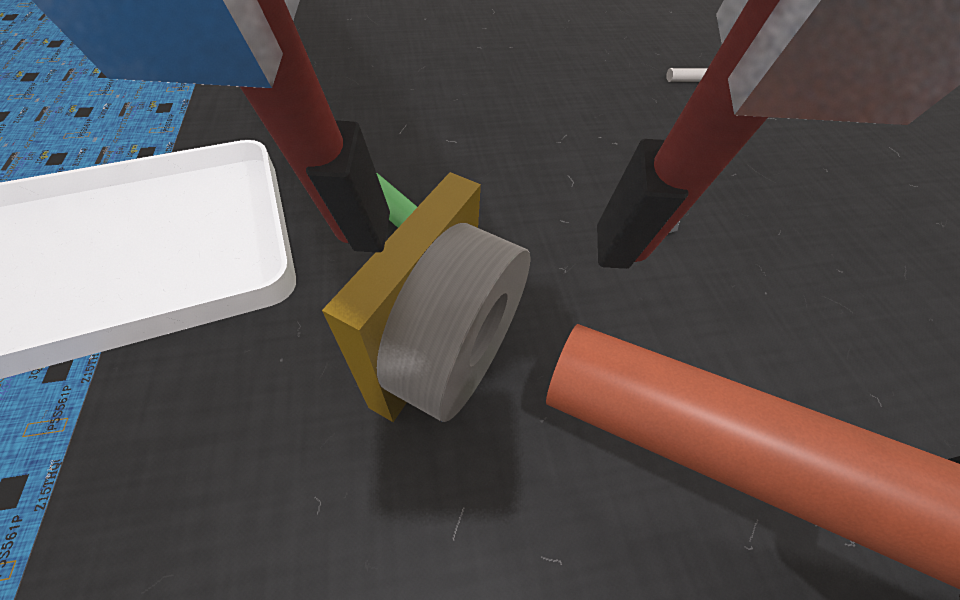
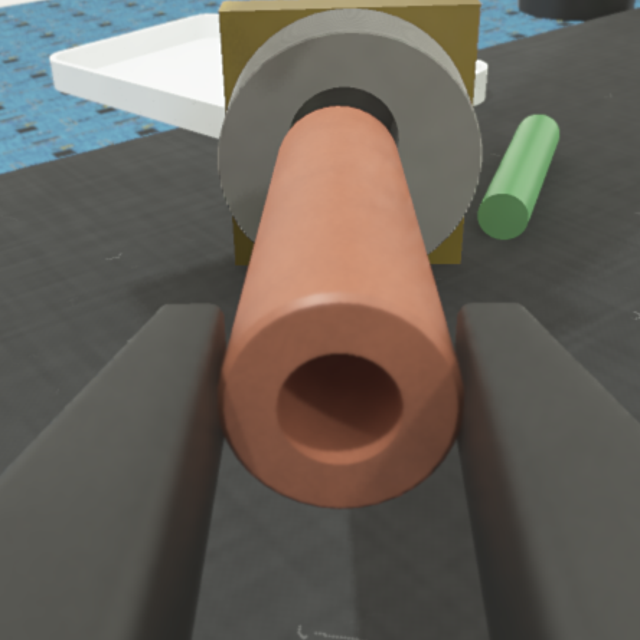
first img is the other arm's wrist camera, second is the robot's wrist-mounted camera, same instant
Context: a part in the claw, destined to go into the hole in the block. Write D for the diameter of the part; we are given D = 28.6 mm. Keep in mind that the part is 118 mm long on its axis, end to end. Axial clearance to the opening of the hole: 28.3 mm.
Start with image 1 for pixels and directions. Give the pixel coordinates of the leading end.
x=563, y=364
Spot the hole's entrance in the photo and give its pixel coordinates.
x=489, y=329
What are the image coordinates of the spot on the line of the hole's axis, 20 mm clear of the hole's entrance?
x=540, y=354
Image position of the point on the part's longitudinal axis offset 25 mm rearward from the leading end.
x=638, y=394
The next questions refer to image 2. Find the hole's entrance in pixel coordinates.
x=343, y=141
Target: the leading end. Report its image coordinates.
x=337, y=168
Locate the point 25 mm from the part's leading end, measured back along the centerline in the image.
x=337, y=196
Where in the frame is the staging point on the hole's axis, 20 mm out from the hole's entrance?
x=343, y=170
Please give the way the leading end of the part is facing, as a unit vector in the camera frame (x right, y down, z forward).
[0.07, -0.41, 0.91]
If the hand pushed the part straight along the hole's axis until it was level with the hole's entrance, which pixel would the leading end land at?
x=337, y=127
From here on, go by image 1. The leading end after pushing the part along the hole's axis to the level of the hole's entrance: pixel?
x=488, y=327
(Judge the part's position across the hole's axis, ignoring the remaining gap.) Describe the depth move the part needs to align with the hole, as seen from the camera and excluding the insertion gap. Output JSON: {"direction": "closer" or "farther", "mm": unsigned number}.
{"direction": "farther", "mm": 4}
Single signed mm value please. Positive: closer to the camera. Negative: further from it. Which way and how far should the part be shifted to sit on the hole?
-4
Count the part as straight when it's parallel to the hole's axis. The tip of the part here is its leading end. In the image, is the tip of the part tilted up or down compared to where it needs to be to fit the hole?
down
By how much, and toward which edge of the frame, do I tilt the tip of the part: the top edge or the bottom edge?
4° toward the top edge
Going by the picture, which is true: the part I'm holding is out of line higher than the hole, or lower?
higher
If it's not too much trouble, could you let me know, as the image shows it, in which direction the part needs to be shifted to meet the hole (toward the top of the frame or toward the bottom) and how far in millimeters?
Toward the bottom of the frame, 1 mm
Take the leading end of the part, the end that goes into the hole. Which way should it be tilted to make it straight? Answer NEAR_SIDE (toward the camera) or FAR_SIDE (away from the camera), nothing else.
NEAR_SIDE
